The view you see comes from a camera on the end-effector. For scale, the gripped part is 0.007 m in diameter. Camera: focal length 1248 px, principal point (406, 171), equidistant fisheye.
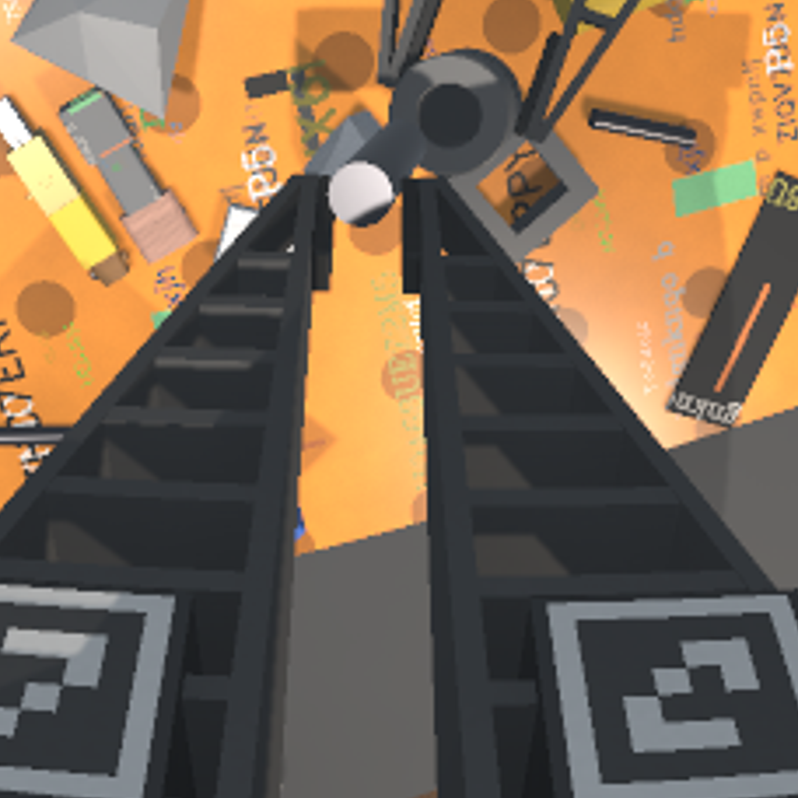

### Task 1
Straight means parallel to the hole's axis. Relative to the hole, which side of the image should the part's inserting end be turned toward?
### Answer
Right
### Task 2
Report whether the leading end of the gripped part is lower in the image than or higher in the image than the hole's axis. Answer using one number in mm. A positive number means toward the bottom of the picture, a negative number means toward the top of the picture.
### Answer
+2.9
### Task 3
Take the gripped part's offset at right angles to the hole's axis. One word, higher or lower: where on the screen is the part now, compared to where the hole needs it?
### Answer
lower
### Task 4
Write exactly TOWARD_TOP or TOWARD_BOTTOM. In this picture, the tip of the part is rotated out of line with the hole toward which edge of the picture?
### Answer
TOWARD_TOP
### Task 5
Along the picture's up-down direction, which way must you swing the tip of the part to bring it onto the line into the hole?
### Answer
Downward
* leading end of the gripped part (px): (400, 144)
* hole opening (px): (449, 115)
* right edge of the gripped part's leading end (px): (425, 145)
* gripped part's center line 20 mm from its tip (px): (381, 168)
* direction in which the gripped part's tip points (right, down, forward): [0.11, -0.16, 0.98]
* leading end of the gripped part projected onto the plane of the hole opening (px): (416, 134)
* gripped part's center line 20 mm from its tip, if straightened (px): (372, 163)
